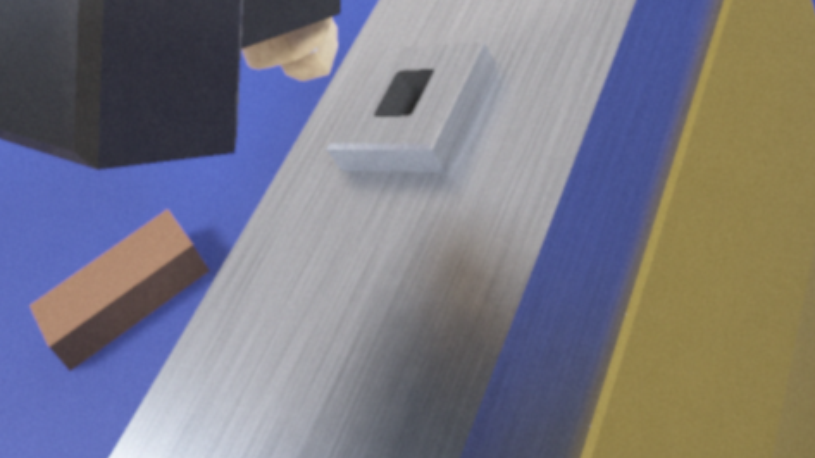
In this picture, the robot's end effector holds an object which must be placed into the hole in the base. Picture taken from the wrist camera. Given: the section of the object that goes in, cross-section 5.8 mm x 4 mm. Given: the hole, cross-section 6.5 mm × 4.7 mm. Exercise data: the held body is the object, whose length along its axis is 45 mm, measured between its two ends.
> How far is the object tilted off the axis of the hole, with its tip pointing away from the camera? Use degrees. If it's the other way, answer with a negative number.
-2
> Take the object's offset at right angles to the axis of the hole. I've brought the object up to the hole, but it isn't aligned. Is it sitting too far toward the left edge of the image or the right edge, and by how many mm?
The left edge, 5.2 mm
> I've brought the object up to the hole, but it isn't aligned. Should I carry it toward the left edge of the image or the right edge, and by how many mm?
The right edge, 5.2 mm
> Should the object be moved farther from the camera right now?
Yes
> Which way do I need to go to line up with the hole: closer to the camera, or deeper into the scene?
Deeper into the scene.
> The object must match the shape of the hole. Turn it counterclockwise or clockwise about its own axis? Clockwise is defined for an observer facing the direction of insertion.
clockwise
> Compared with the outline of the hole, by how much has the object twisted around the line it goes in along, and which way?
Anticlockwise, 17°.
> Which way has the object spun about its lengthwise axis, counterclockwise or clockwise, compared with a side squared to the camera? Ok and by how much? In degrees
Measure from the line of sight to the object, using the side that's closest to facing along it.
clockwise, 30 degrees
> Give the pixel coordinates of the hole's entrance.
(404, 92)
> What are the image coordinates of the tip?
(319, 63)
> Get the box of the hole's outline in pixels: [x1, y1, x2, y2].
[371, 68, 435, 117]
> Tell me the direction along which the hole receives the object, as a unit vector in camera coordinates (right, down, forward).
[0.47, 0.73, 0.49]
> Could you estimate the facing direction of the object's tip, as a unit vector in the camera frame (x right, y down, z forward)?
[0.44, 0.77, 0.47]
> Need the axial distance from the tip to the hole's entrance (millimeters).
9.7 mm
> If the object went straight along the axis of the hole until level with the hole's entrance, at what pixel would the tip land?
(367, 135)
